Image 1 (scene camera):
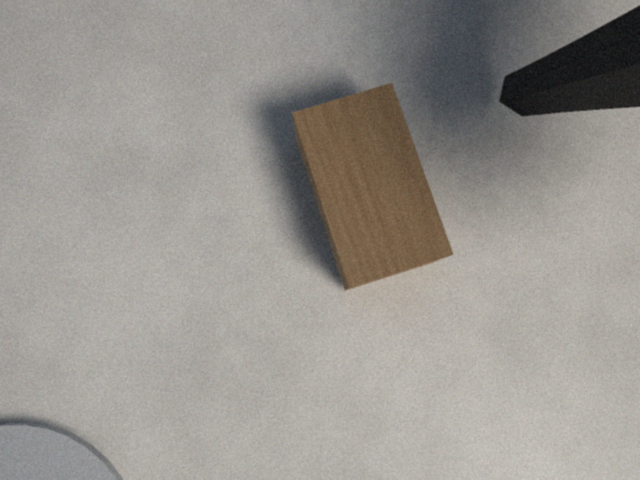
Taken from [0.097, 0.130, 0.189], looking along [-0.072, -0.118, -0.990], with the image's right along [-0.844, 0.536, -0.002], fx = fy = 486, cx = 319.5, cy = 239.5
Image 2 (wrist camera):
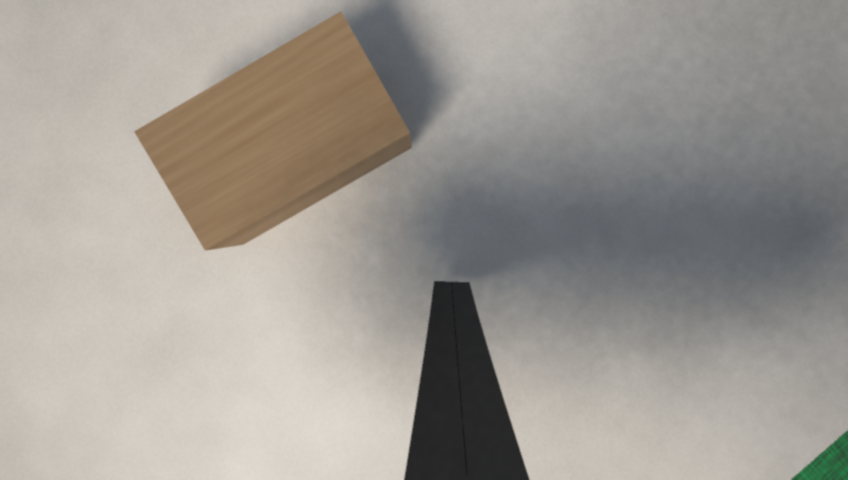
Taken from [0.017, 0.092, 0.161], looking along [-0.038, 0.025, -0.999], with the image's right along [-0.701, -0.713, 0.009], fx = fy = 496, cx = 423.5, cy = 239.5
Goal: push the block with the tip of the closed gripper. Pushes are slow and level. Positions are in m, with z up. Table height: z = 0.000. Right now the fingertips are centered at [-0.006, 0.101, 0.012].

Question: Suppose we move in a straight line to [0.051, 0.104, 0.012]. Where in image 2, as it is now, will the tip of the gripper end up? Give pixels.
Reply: [310, 164]

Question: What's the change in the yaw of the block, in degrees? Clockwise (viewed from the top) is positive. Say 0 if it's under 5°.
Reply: 0

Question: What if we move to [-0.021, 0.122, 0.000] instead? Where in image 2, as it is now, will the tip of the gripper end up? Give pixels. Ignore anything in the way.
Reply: [435, 365]
